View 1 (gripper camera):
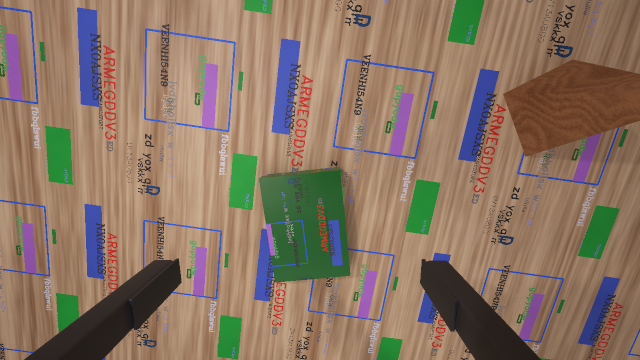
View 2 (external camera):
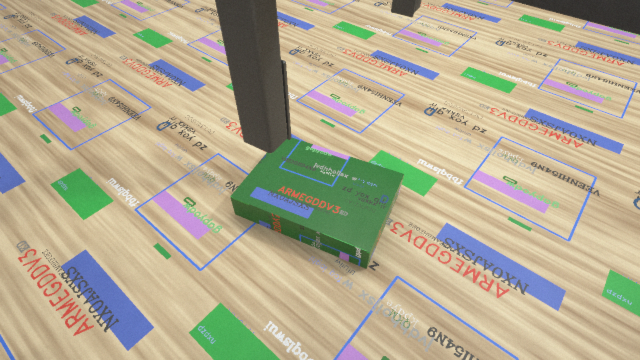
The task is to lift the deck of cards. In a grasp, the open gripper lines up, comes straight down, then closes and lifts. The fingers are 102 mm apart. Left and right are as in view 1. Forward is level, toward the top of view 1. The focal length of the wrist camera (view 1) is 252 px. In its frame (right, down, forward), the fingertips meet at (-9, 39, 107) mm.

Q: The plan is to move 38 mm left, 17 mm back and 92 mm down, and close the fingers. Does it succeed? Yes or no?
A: No
